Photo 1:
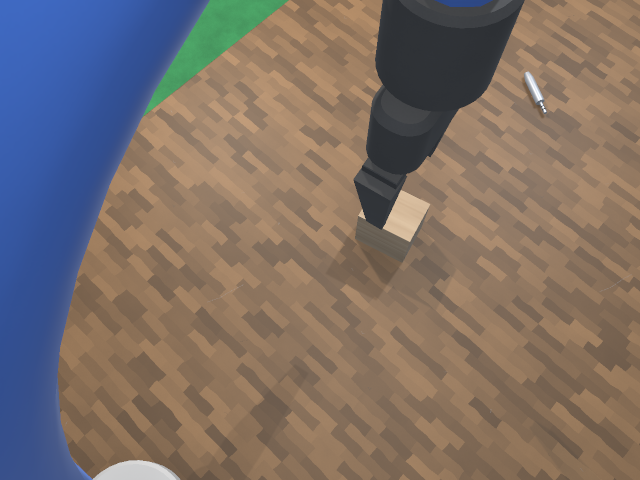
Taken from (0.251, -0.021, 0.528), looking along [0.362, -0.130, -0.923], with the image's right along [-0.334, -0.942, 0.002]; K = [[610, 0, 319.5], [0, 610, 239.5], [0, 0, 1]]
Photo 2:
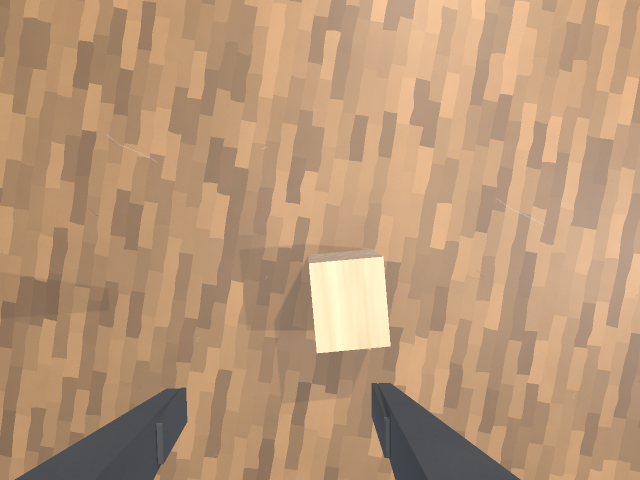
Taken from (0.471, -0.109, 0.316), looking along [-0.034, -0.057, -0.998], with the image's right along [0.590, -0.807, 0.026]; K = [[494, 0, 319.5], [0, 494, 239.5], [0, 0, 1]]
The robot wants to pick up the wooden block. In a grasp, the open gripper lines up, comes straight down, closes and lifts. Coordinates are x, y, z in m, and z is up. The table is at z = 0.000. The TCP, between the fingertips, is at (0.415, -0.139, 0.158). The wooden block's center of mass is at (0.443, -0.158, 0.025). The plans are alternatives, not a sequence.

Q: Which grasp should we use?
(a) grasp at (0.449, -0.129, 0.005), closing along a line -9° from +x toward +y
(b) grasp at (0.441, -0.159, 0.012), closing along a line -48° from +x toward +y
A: (b)
